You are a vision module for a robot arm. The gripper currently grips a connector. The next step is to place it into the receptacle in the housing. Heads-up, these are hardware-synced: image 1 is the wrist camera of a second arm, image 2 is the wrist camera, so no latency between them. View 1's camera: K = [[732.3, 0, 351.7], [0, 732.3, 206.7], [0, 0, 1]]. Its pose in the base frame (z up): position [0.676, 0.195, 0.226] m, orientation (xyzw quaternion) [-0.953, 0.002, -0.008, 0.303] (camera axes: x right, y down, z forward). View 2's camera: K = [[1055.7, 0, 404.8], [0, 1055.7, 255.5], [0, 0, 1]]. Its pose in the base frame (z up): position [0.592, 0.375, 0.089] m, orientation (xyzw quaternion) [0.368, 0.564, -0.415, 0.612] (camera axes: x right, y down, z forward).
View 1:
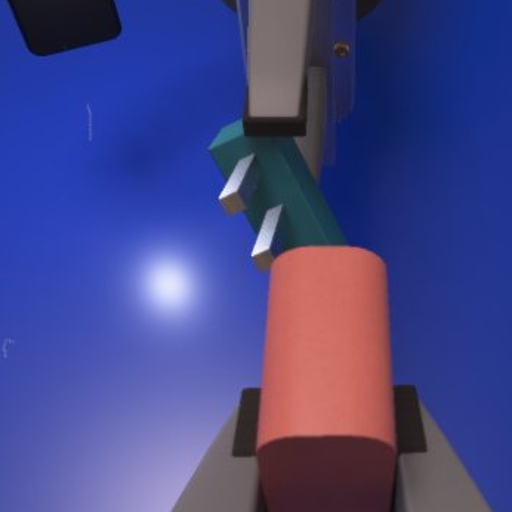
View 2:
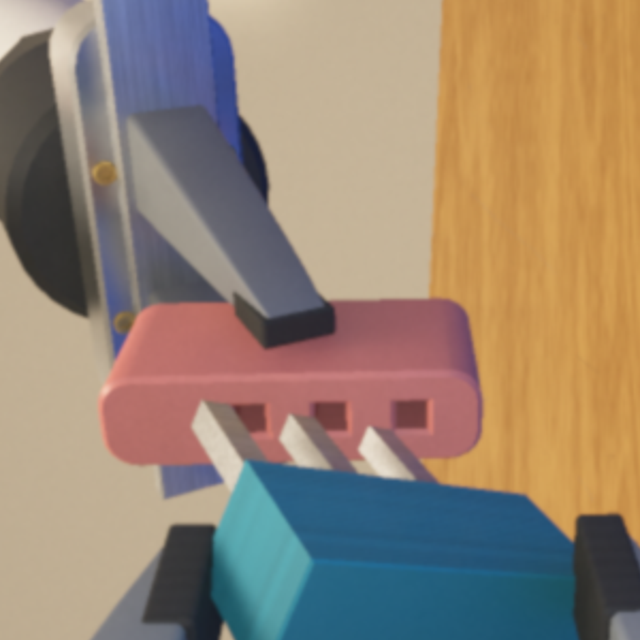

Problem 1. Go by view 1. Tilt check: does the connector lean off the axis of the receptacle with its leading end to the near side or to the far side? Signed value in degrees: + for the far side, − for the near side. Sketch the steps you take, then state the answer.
Leading end at (264, 260)
30 mm back along its center line: (283, 200)
If it were straight, that would be at (274, 144)
The difference has a component of 44.1 px to the far side
At about 3.31 px/mm, that's 44.1 / 3.31 = 13.3 mm
Its tail end leans asin(13.3 / 30) = 26° that way, so its leading end points to the near side
=> -26
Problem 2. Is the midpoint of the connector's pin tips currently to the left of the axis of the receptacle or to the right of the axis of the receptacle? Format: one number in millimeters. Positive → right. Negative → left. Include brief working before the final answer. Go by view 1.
Leading end at (264, 260), receptacle at (330, 375)
Gap along the axis ≈ 21.4 mm
Pushed straight in, it lands at (255, 367)
Its miss has a component of 75.4 px left
Scale that way ≈ 6.25 px/mm
Offset = 75.4 / 6.25 = 12.1 mm
=> -12.1
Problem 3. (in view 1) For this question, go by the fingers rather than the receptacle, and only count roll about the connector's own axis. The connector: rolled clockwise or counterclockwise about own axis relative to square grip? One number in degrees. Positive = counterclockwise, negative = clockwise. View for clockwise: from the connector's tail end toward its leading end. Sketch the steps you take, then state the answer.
Across its leading end, its midline runs from (255, 264) to (273, 256)
Square in the fingers, that would run from (254, 260) to (274, 261)
So it's rolled about 26° clockwise
=> -26
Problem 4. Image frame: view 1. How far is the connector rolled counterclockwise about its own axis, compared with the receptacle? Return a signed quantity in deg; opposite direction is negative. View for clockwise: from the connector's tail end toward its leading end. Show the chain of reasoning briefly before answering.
Across its leading end, its midline runs from (255, 264) to (273, 256)
Matched to the receptacle, that would run from (254, 260) to (274, 261)
So it's rolled about 26° clockwise
=> -26
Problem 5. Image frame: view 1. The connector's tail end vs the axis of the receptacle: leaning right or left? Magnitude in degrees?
right, 4°
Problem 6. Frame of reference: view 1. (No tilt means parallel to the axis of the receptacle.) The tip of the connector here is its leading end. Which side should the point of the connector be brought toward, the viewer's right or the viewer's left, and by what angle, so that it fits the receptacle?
The viewer's right, 4°
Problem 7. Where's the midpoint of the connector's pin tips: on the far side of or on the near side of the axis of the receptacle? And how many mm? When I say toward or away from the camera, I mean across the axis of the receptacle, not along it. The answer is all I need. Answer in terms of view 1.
near side, 1.9 mm
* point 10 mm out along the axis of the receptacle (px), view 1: (331, 323)
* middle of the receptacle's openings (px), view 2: (330, 419)
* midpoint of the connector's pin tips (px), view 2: (297, 428)
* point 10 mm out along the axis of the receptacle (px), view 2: (327, 457)
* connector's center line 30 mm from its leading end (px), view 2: (409, 574)
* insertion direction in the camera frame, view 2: [-0.02, -0.38, 0.92]
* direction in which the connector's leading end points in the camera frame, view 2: [-0.47, -0.37, 0.80]
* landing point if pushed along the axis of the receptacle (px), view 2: (308, 348)
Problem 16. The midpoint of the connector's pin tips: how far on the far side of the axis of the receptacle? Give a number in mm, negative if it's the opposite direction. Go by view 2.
-11.4
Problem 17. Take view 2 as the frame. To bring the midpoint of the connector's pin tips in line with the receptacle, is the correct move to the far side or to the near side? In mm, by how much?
far side, 11.4 mm
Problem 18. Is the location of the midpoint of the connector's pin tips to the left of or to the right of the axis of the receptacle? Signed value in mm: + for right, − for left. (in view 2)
-4.4
